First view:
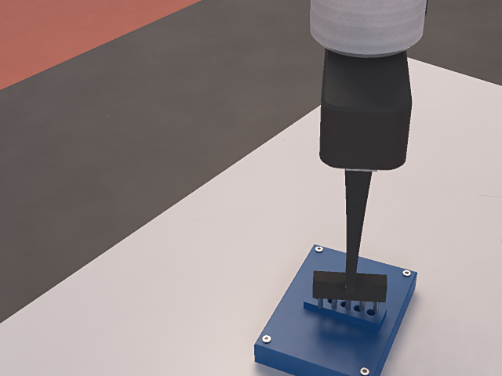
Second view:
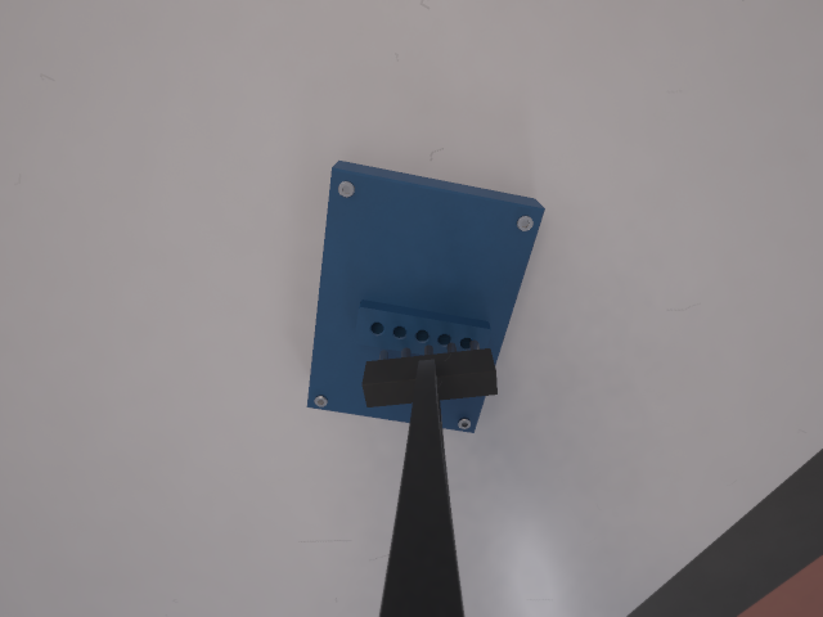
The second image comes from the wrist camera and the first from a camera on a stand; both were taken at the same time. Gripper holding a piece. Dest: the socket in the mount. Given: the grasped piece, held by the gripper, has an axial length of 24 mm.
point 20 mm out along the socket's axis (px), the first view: (346, 279)
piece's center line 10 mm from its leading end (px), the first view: (348, 296)
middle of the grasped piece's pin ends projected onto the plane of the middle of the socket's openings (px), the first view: (347, 310)
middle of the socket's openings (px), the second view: (422, 336)
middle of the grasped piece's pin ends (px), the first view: (347, 308)
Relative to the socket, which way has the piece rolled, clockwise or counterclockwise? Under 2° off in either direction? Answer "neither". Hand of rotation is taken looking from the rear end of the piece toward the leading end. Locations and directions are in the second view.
counterclockwise
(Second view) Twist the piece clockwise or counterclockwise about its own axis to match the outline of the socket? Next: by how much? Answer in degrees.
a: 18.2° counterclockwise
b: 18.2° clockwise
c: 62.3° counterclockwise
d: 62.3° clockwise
b
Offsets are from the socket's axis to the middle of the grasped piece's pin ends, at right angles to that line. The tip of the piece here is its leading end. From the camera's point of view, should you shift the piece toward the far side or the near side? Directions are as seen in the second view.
The near side
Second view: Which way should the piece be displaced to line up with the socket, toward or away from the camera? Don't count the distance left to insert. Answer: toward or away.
toward
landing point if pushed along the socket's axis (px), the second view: (428, 346)
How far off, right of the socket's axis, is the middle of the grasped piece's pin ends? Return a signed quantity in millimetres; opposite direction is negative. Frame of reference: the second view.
+2.3
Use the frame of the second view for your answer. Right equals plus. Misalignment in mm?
2.3 mm
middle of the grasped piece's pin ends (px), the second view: (428, 348)
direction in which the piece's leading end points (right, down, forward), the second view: [0.01, -0.45, 0.89]
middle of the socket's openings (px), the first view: (344, 304)
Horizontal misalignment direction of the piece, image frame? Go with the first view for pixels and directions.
right
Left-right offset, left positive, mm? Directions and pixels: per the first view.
-1.9 mm
